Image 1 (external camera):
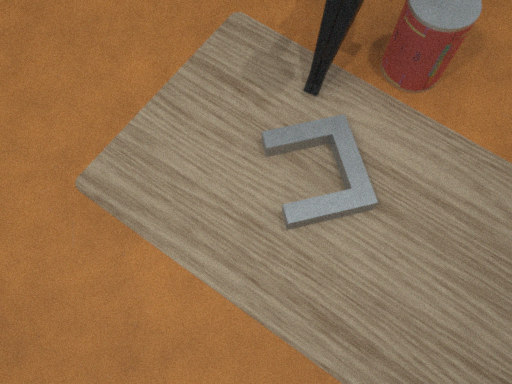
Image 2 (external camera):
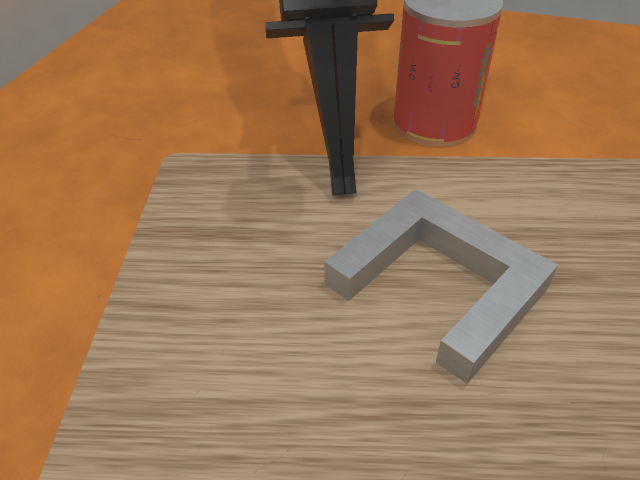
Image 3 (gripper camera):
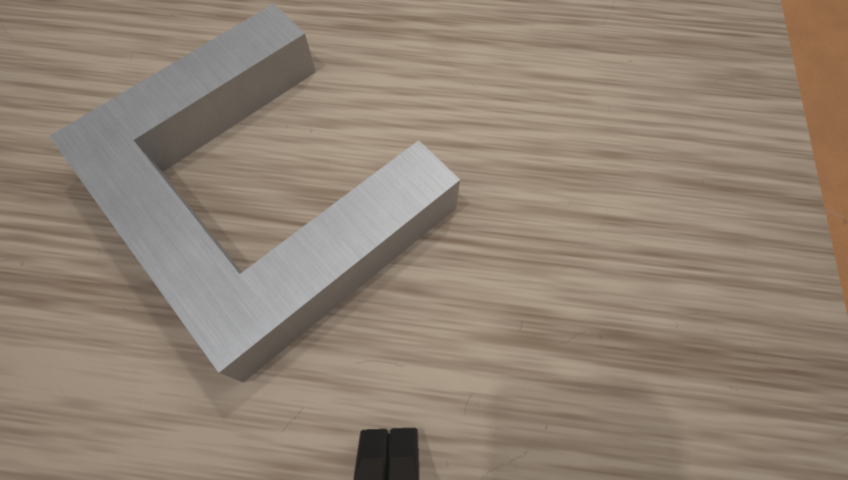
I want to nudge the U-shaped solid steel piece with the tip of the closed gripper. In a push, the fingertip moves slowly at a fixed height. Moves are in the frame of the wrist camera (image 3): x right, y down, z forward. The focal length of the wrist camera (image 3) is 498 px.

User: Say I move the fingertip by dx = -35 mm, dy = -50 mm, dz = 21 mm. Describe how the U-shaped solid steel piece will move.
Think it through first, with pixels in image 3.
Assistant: The push goes from [389, 444] to [293, 277].
In image 3, it goes mostly up.
The center of mass is at [237, 189]. Projected to the push's height, it's at [243, 196].
The push's line passes through the center of mass.
Pushing up, through the center of mass, slides it with almost no turn.
Answer: It slides along with almost no turn.

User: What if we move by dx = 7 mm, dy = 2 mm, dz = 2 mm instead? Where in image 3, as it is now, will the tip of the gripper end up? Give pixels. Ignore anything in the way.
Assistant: [413, 447]

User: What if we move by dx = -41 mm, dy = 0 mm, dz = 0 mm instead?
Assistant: [257, 444]
